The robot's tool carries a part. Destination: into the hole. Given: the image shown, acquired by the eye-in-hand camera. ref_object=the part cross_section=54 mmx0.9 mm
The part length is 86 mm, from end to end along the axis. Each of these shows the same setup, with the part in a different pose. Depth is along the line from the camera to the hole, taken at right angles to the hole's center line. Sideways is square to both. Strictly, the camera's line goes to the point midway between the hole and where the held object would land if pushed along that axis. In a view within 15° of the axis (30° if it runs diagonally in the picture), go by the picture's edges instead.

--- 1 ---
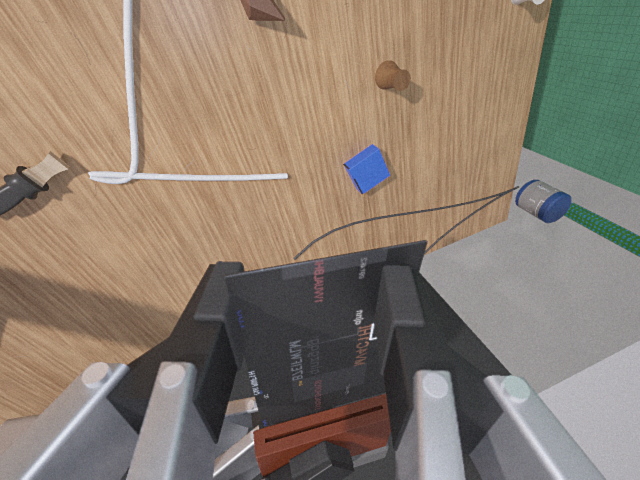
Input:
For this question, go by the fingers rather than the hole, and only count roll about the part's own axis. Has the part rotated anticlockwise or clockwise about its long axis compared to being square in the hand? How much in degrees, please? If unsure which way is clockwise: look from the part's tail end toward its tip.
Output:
Anticlockwise, 17 degrees

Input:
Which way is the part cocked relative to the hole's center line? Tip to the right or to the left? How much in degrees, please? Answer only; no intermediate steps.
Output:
0 degrees

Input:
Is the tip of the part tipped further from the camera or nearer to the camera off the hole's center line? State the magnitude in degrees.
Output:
0 degrees

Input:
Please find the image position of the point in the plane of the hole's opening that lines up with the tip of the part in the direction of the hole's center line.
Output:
(325, 422)

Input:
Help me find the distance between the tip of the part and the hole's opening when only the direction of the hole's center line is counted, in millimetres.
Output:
14.1 mm

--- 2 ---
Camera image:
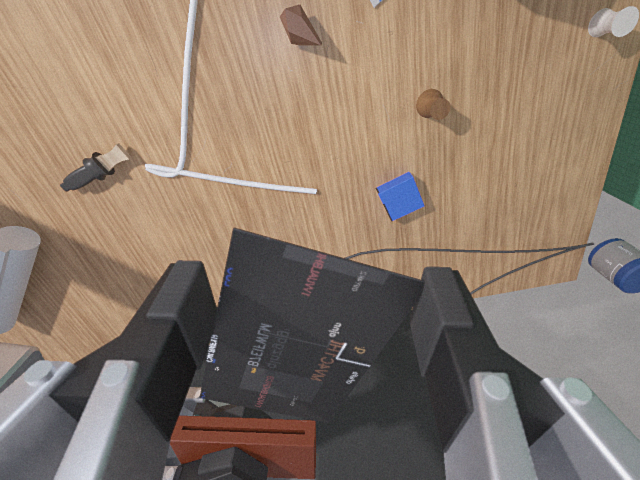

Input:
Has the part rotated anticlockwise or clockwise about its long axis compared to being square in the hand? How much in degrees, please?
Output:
0 degrees

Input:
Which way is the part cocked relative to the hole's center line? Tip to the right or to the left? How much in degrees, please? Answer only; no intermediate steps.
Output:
Left, 16 degrees

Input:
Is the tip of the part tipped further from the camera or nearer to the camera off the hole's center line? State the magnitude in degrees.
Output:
Further, 9 degrees

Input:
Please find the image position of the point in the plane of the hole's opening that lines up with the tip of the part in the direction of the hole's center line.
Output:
(269, 431)

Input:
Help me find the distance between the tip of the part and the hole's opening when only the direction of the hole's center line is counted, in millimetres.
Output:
18.3 mm

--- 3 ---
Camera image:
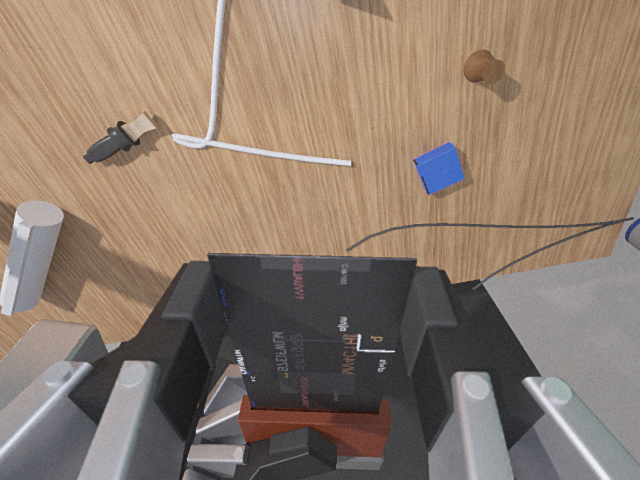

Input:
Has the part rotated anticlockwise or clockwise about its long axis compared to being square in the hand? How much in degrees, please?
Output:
0 degrees

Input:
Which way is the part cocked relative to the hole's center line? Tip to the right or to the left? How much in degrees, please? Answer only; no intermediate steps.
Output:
0 degrees

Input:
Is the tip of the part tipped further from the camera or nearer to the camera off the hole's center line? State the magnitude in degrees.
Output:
0 degrees

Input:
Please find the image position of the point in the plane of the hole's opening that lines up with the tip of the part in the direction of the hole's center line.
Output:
(314, 409)

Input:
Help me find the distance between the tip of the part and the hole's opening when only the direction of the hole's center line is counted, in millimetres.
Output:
1.6 mm

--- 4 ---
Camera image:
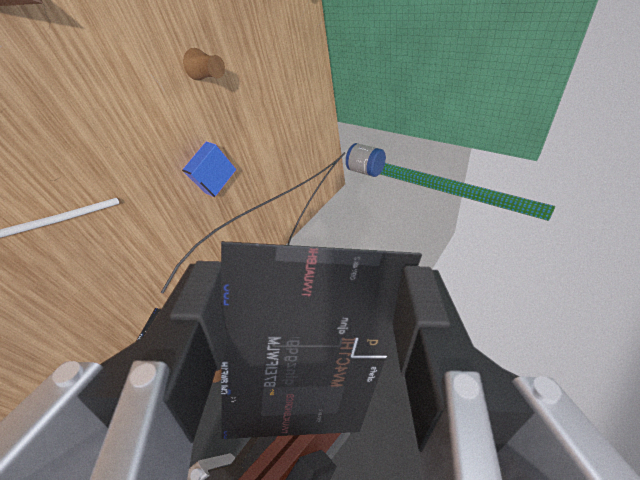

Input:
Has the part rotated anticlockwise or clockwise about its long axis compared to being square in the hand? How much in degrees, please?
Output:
Anticlockwise, 10 degrees

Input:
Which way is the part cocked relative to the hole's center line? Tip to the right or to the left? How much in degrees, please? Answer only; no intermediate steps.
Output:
Left, 10 degrees

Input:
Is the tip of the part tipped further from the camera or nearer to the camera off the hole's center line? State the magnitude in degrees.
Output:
Nearer, 8 degrees

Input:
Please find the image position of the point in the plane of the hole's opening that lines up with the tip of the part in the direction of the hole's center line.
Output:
(293, 439)

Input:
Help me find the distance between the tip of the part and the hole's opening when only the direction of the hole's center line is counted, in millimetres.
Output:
4.5 mm

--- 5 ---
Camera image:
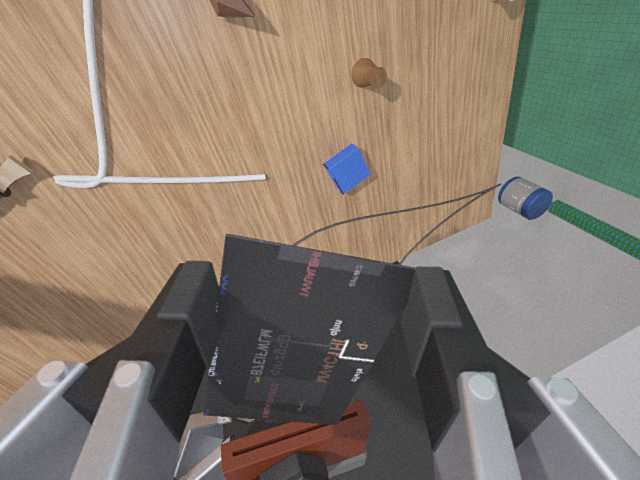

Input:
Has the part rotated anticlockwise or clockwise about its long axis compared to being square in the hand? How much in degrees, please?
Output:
Anticlockwise, 5 degrees

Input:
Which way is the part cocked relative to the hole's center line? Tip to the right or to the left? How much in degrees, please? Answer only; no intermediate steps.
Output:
Left, 16 degrees

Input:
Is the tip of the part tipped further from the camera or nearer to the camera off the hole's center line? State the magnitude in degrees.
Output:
Nearer, 1 degree

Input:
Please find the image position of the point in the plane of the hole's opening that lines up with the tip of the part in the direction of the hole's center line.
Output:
(275, 433)

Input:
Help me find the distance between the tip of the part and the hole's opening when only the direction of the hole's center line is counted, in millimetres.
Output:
13.1 mm

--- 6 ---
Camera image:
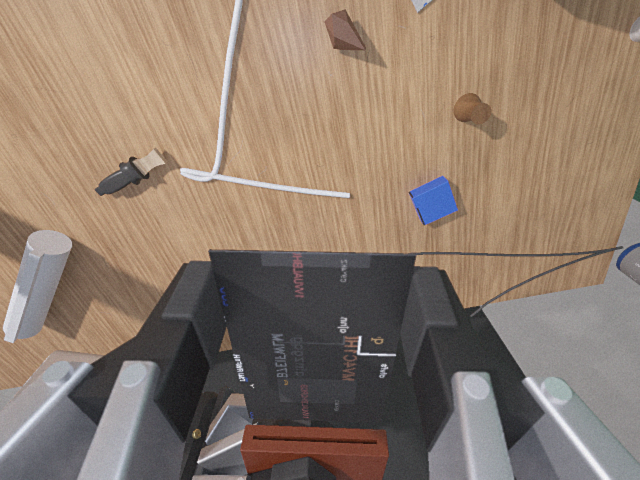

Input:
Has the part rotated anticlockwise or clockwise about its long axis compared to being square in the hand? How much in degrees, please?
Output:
0 degrees

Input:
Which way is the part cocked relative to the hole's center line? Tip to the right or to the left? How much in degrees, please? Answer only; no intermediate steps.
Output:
0 degrees

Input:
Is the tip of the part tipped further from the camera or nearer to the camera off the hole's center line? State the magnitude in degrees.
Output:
0 degrees

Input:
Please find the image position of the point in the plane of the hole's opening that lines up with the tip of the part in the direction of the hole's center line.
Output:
(315, 439)

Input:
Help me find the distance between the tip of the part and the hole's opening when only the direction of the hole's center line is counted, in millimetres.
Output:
17.5 mm

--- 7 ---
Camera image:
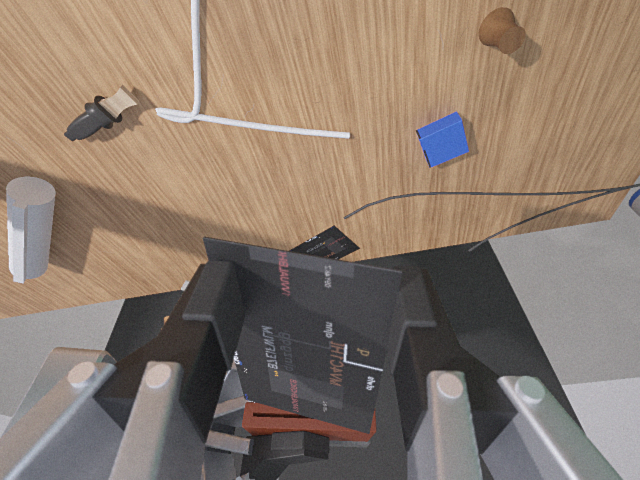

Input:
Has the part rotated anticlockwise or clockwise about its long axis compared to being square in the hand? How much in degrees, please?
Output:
Clockwise, 13 degrees

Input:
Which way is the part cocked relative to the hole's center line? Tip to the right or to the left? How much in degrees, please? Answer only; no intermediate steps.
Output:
Left, 1 degree

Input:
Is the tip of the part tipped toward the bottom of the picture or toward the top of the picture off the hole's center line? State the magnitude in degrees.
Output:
Down, 16 degrees

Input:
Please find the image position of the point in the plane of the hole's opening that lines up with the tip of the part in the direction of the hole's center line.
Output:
(307, 425)

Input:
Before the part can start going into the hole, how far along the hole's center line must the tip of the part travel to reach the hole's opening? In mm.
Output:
Can't tell exactly when looking along the axis: about 14 to 33 mm. A side view would help.
